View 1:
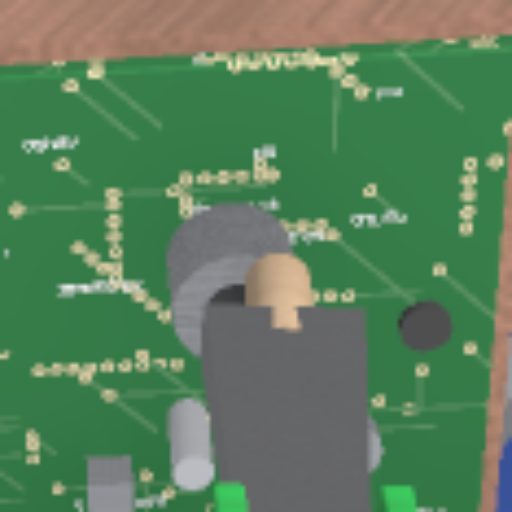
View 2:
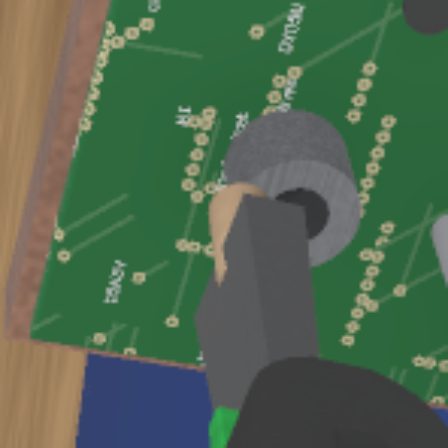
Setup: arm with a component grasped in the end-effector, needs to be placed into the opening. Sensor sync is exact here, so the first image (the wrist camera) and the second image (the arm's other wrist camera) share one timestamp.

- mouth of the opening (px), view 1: (237, 312)
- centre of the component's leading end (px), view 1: (277, 279)
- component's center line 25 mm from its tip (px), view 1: (294, 472)
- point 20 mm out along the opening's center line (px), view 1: (257, 457)
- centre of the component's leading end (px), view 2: (239, 208)
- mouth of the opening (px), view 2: (297, 215)
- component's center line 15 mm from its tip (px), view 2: (256, 320)
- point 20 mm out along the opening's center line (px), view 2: (328, 353)
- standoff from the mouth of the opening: 5.2 mm
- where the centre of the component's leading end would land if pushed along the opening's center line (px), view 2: (233, 175)
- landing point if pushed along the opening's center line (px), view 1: (271, 245)

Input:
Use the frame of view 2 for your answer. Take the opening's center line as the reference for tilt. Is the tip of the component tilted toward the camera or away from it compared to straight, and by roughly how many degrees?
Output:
Toward the camera, 2°

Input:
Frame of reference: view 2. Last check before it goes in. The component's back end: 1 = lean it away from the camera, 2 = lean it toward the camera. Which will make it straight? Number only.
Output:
2

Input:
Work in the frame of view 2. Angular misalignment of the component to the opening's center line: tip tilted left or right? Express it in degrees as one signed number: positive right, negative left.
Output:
1

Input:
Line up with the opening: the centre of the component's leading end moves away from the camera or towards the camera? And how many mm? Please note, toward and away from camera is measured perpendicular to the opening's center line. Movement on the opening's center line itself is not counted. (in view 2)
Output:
away, 5.0 mm

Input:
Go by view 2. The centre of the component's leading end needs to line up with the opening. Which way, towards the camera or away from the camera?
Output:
away

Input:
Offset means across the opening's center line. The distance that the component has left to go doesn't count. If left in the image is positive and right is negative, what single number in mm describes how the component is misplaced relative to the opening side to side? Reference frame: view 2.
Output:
+4.4 mm

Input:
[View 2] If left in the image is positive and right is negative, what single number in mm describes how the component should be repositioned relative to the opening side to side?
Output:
-4.4 mm

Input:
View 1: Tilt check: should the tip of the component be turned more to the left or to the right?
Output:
left

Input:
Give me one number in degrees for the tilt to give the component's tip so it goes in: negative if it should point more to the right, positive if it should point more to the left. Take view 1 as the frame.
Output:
+2°

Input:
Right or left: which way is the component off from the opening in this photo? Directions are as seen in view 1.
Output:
It's off to the right.

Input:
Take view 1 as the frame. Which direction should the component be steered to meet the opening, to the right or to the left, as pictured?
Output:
It should be steered to the left.
